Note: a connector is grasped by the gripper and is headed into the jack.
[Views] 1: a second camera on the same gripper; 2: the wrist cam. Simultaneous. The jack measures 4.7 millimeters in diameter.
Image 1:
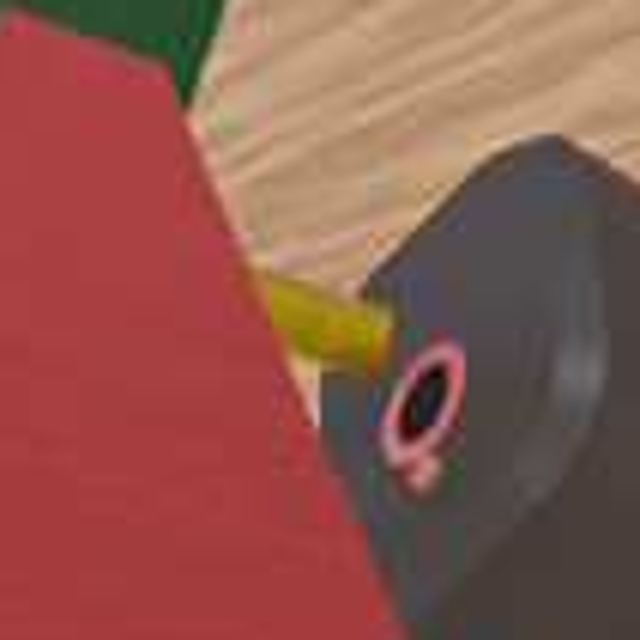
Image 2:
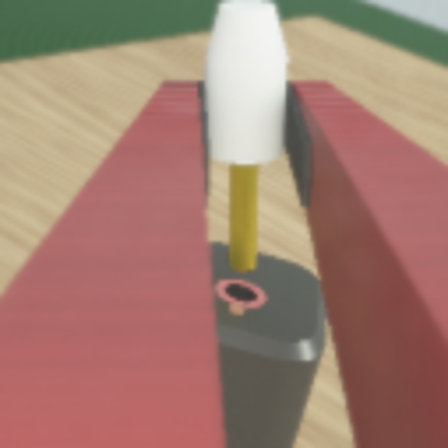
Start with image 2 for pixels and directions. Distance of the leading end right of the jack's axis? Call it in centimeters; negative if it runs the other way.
-0.1
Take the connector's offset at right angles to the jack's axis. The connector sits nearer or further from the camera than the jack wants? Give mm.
Further, 4 mm.
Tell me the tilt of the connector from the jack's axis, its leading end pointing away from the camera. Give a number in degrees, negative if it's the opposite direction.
0
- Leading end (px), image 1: (385, 347)
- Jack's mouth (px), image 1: (423, 403)
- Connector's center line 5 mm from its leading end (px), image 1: (304, 319)
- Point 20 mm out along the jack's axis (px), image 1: (125, 235)
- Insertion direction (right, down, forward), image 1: [0.78, 0.52, 0.33]
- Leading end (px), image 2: (242, 268)
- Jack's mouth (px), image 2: (240, 293)
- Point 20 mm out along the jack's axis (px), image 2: (275, 165)
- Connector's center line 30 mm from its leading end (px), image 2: (245, 66)
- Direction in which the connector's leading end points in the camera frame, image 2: [0.00, 0.96, 0.29]
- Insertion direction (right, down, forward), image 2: [-0.21, 0.92, 0.32]
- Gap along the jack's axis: 0.2 cm
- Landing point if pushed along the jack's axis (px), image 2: (239, 279)
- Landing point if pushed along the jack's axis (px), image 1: (413, 363)
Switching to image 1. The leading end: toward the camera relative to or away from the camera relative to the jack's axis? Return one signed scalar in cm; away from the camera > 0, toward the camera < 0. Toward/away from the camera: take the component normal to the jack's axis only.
0.3
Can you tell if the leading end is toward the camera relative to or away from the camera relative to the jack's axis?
Away
